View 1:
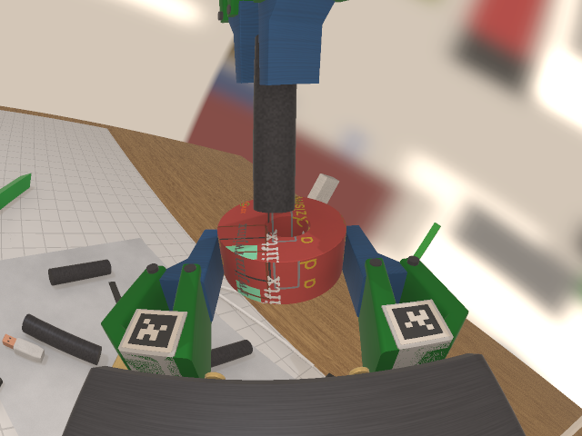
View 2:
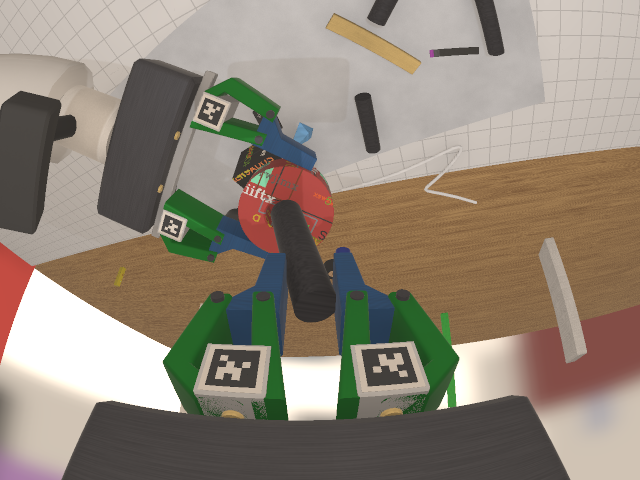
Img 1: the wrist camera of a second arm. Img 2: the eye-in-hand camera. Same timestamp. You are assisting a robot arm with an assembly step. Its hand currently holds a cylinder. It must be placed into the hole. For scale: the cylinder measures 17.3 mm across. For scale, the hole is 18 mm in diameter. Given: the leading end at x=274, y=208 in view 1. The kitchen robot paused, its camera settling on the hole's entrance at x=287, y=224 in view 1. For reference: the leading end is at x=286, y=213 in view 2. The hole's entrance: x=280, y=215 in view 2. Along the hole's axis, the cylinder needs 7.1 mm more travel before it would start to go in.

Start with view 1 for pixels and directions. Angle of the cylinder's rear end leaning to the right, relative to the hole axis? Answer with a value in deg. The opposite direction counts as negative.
2
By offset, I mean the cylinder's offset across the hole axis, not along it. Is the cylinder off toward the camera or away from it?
away
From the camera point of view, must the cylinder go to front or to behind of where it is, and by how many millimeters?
To front, 1.7 mm
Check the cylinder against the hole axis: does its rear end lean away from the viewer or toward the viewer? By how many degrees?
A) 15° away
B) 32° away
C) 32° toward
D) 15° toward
A
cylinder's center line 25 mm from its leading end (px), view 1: x=274, y=148
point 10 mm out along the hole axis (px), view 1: x=287, y=203
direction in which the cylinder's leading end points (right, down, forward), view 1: [-0.01, 0.97, 0.24]
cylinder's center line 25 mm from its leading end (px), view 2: x=294, y=238
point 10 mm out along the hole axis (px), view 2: x=279, y=222
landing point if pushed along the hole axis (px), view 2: x=287, y=209
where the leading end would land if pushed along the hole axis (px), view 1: x=274, y=223
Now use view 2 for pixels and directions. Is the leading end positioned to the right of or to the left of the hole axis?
right
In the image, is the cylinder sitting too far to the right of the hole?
Yes
